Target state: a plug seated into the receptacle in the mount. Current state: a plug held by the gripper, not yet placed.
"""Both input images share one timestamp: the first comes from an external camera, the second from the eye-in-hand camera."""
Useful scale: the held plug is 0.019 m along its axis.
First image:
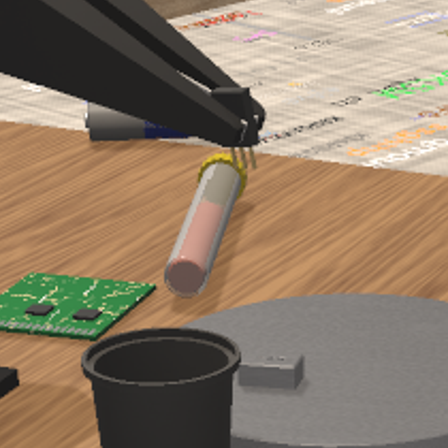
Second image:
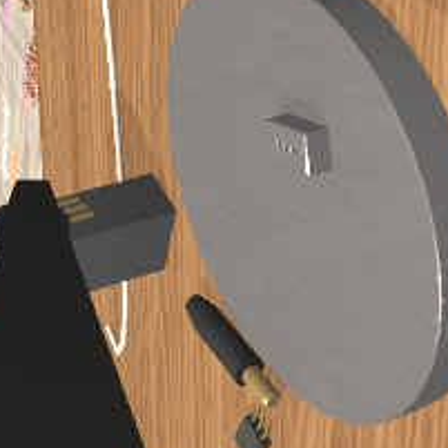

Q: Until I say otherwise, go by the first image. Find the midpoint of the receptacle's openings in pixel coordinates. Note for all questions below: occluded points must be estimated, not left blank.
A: (270, 358)
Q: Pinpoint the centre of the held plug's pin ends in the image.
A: (245, 168)
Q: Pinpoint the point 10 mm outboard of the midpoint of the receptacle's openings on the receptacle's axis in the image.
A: (269, 318)
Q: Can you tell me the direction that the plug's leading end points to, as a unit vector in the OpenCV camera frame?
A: [0.16, 0.90, 0.40]
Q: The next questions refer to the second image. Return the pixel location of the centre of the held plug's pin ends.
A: (85, 206)
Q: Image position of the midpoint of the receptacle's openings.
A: (285, 147)
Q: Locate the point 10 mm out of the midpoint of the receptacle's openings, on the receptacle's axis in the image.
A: (244, 158)
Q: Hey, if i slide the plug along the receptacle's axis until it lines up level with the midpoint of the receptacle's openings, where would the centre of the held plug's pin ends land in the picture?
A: (297, 148)
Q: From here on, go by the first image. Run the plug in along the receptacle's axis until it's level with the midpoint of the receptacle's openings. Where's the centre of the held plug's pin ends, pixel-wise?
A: (252, 358)
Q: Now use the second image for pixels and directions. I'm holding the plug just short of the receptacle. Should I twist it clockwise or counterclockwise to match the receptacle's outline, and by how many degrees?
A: Counterclockwise, 17 degrees.
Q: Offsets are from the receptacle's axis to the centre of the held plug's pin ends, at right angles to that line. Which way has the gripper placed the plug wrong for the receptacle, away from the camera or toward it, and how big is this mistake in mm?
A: Toward the camera, 4.2 mm.
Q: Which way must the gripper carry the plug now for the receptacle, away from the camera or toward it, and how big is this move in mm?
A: Away from the camera, 4.2 mm.
